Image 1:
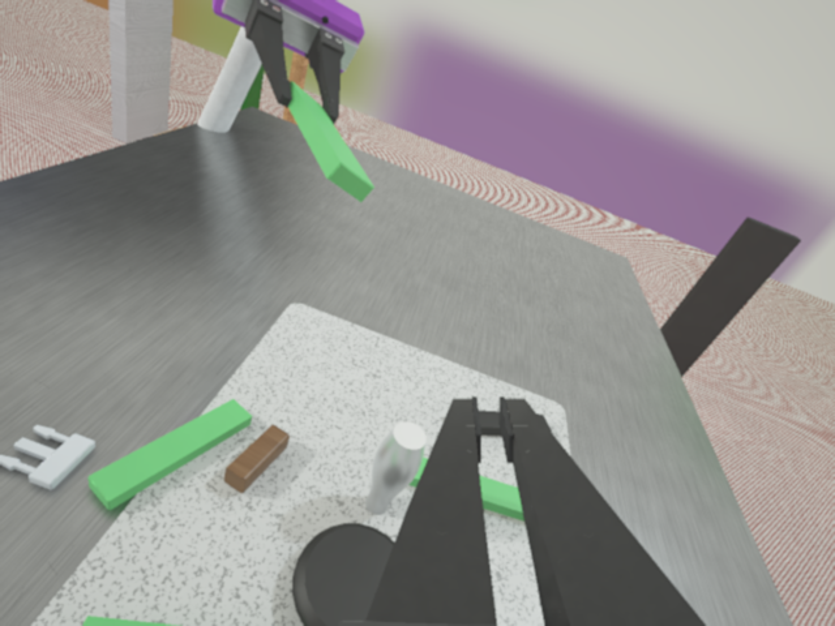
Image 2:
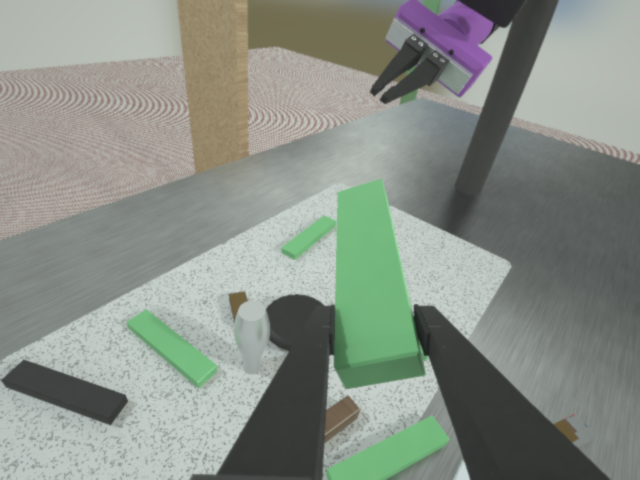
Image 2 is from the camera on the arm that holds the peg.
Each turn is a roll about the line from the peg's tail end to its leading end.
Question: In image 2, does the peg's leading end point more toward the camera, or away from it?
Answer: away
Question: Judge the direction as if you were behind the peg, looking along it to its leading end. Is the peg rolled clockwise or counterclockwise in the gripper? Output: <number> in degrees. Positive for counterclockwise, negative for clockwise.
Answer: +17
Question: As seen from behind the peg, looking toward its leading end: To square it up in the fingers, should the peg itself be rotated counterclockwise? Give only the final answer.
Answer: no
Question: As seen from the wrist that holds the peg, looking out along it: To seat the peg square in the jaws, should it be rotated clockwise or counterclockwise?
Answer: clockwise
